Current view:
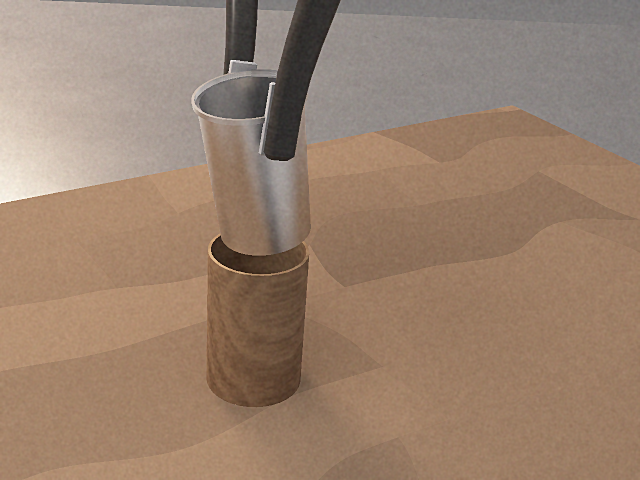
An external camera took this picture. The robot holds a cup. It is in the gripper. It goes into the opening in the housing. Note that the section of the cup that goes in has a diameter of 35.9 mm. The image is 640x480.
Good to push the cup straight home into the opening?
No. Swing the cup's top 8 degrees right and 5 degrees to the far side, pivoting on its leading end. Move the cup 2 mm left and 1 mm to the near side. Then slide it straight in.
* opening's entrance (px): (258, 249)
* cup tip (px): (265, 229)
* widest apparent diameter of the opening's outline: 95 px
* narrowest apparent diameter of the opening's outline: 47 px
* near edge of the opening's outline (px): (257, 274)
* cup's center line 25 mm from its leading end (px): (259, 174)
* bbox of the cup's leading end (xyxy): [220, 205, 310, 255]
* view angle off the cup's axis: 57 degrees
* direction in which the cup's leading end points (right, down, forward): [0.07, 0.83, 0.56]
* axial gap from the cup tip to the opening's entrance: 9 mm
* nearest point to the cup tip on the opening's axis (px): (259, 230)
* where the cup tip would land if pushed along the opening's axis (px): (264, 248)
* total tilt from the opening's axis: 9 degrees
